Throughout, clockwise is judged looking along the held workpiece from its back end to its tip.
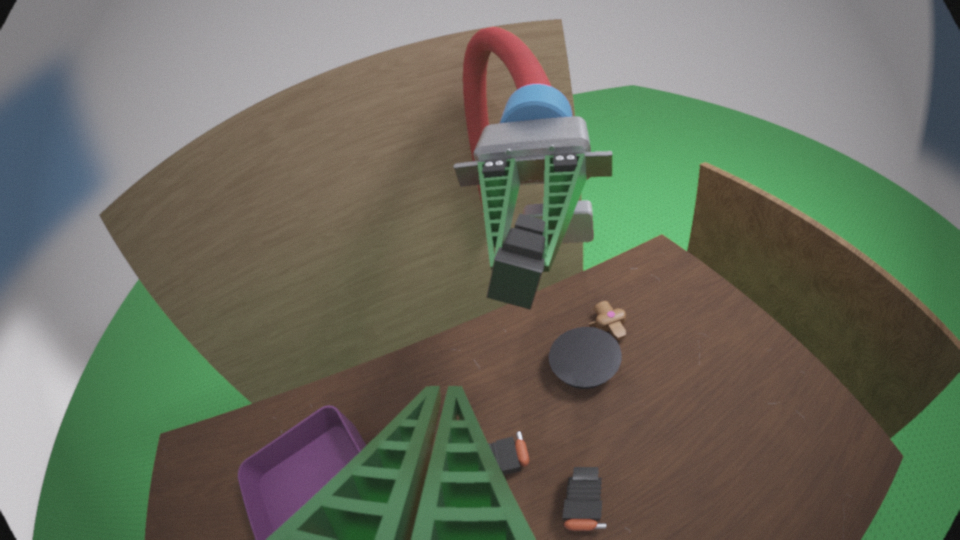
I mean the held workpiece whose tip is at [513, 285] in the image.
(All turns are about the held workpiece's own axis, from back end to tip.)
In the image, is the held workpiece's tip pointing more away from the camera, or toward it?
toward
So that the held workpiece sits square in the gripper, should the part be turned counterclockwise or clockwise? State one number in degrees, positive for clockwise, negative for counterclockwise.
+19
